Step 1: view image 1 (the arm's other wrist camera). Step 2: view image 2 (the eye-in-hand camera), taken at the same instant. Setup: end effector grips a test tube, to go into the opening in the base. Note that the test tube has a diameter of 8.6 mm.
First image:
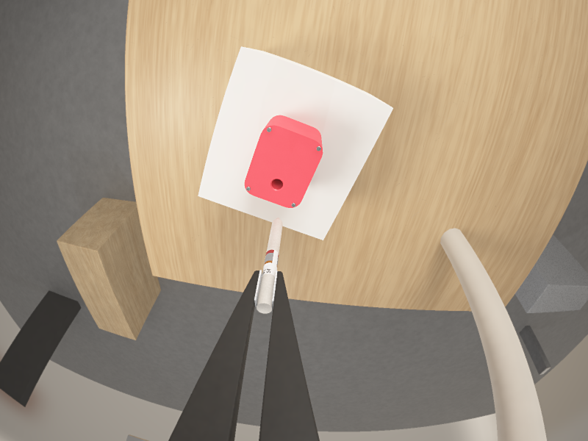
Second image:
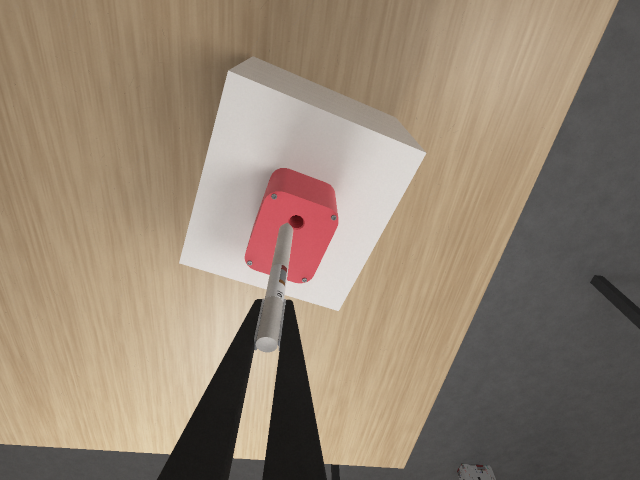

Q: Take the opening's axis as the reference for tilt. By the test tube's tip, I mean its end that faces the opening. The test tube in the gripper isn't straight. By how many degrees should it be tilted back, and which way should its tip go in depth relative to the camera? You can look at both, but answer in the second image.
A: 2°, tip away from the camera
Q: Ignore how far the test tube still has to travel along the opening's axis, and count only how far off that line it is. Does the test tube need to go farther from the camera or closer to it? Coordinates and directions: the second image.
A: Farther from the camera, by 15.1 mm.
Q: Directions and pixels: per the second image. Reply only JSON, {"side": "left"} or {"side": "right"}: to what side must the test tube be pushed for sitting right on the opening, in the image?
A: {"side": "right"}
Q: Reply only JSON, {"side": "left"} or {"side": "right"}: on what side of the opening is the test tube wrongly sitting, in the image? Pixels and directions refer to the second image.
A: {"side": "left"}
